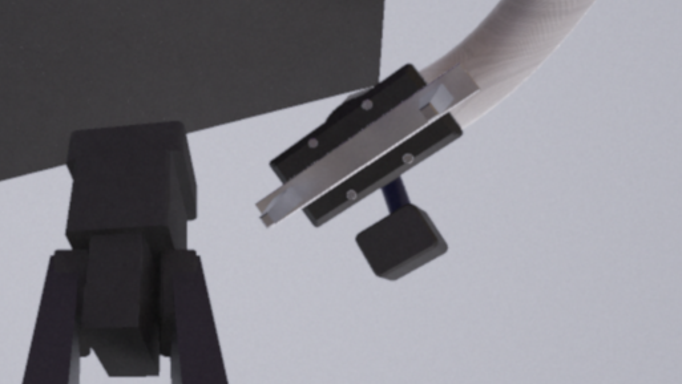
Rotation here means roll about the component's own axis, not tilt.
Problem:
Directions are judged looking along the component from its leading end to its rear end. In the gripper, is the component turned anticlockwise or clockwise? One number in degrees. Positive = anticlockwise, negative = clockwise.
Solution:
-12.2

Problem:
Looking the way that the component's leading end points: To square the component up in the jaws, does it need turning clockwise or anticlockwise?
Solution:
clockwise

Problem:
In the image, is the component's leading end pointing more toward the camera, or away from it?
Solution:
away
